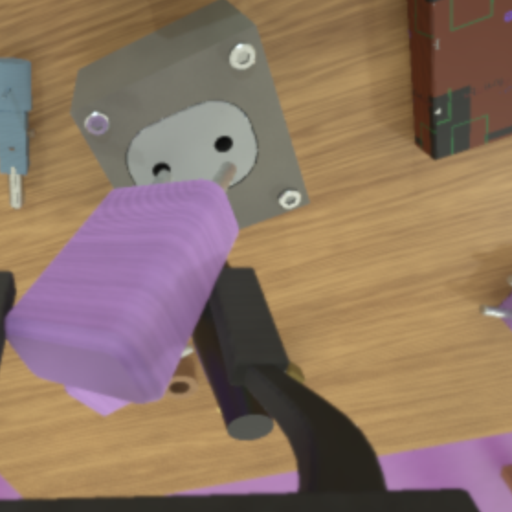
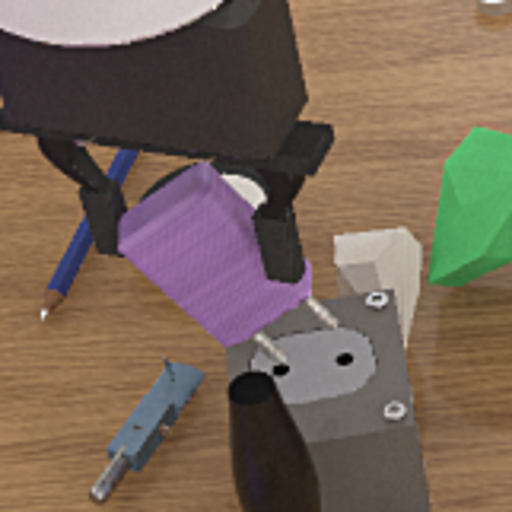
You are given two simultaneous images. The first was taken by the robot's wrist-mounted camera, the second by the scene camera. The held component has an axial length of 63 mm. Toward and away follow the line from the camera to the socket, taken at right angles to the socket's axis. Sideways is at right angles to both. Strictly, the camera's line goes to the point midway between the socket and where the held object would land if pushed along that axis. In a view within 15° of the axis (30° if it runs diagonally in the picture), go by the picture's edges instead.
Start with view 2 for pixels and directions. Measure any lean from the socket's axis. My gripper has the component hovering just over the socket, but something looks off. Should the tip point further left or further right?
Further left.
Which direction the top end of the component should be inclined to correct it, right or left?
It should be inclined to the right.
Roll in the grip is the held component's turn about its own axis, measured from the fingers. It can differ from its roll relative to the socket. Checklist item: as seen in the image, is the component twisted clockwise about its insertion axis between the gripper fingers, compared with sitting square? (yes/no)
No
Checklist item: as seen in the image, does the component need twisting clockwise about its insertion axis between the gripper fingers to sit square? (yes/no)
Yes
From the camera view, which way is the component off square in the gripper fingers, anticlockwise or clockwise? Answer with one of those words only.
anticlockwise
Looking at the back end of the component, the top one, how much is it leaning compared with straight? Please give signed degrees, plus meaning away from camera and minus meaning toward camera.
+9°
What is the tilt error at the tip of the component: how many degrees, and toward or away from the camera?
9° toward the camera
